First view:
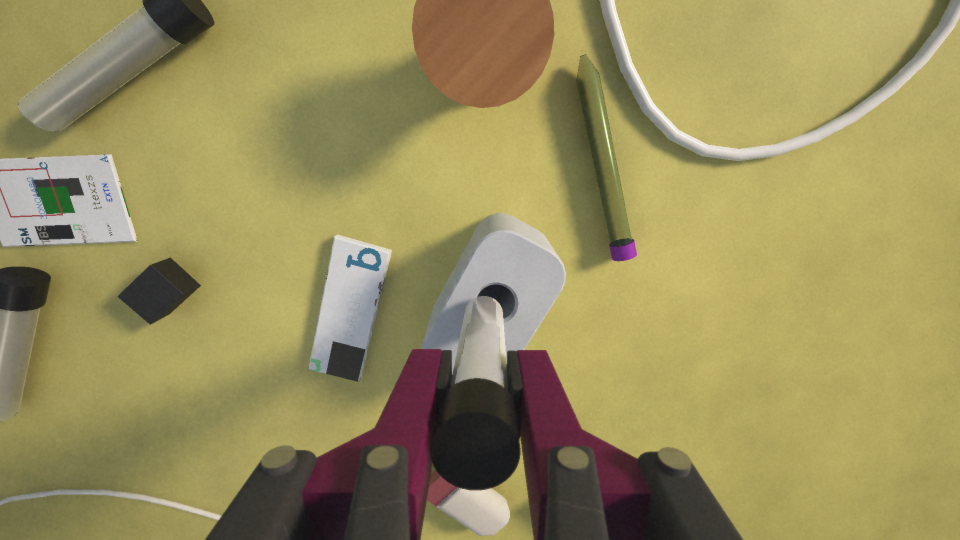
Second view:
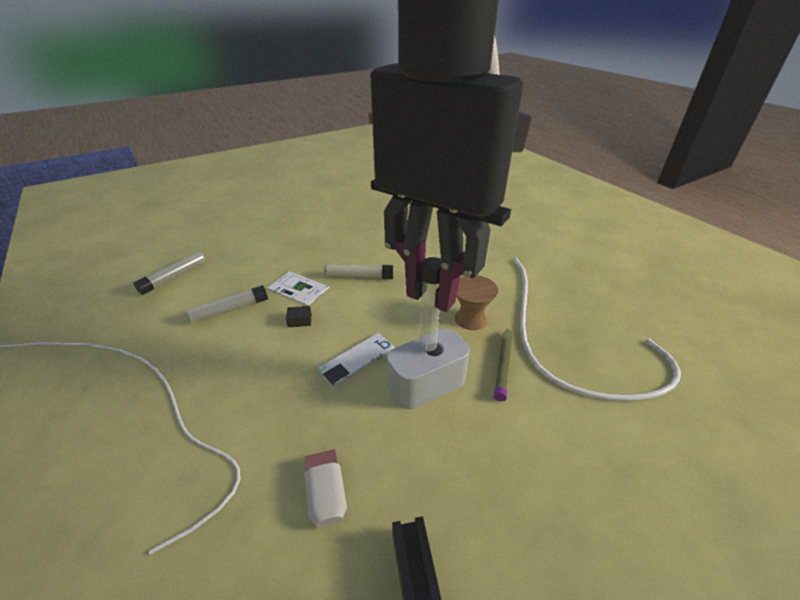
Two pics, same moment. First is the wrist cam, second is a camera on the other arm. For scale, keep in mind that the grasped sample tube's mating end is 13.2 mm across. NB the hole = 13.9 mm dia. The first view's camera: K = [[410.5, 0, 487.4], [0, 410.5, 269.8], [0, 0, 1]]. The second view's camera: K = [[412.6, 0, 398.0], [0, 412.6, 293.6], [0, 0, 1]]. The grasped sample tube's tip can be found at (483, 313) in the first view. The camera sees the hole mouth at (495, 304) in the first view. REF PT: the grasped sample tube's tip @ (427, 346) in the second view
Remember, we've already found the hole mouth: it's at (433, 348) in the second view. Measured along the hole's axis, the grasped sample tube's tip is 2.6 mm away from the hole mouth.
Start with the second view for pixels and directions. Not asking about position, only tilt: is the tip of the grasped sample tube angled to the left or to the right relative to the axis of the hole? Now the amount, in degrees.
left, 1°

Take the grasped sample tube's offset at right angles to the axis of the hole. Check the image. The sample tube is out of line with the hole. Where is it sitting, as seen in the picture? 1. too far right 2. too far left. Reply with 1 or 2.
2

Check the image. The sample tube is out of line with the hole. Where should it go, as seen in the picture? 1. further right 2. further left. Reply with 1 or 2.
1

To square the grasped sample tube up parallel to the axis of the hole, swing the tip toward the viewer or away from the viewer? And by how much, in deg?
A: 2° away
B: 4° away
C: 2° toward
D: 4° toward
B

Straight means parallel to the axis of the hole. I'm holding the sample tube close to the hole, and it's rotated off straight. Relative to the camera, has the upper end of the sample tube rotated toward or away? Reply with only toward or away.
away
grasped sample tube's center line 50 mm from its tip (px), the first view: (479, 385)
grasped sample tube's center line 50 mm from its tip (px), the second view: (431, 291)
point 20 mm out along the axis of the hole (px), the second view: (435, 329)
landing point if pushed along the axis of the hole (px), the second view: (427, 348)
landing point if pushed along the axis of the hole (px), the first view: (483, 310)

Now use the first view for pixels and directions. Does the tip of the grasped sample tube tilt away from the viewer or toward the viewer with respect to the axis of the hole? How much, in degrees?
away, 4°

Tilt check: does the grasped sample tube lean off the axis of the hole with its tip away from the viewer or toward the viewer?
away
